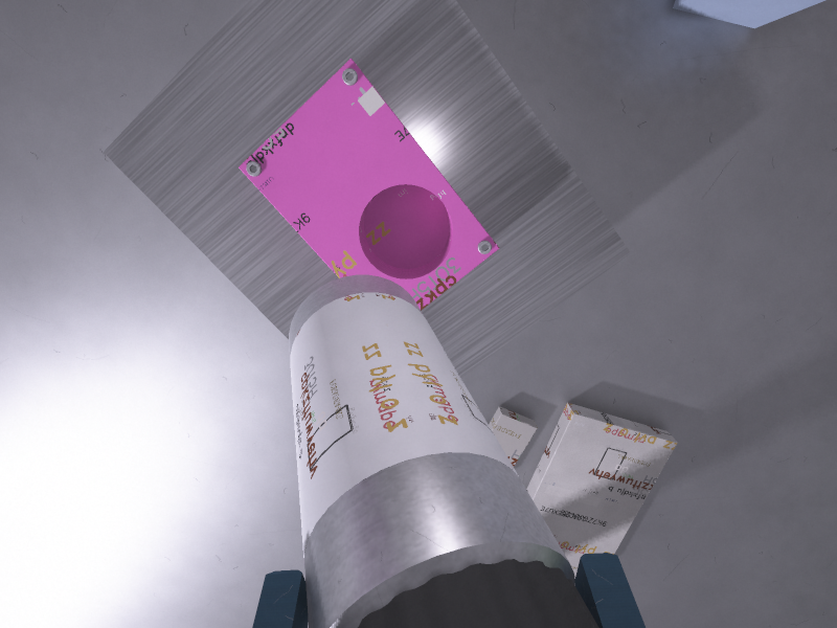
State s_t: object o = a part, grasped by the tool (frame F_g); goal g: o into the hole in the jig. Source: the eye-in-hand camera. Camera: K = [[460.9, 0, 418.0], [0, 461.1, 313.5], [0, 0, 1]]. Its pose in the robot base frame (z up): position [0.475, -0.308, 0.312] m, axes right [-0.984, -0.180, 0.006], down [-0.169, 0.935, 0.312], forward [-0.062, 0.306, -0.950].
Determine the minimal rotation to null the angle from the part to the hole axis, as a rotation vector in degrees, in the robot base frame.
[8, 17, 0]
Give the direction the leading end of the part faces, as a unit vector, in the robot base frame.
[0.30, -0.14, -0.95]
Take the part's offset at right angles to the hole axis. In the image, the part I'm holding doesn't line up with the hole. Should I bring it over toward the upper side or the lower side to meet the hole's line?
upper
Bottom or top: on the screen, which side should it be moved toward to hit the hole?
top
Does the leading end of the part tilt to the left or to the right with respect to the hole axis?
Left
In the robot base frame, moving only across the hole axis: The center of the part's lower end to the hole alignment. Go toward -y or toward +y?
-y
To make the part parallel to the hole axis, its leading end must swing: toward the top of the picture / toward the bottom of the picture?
Down
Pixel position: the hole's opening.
(405, 233)
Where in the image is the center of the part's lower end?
(357, 333)
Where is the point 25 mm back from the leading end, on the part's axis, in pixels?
(370, 376)
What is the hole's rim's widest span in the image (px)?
95
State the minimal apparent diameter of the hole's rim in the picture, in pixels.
93
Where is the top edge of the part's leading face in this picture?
(356, 278)
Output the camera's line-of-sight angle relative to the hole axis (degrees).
8.4
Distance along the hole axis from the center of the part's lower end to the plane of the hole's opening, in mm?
Unclear from nearly end-on: roughly 77 to 101 mm. A look from the side would settle it.
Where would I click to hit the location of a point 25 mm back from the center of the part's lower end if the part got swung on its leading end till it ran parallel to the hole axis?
(346, 363)
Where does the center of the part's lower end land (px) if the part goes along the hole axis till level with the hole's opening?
(376, 276)
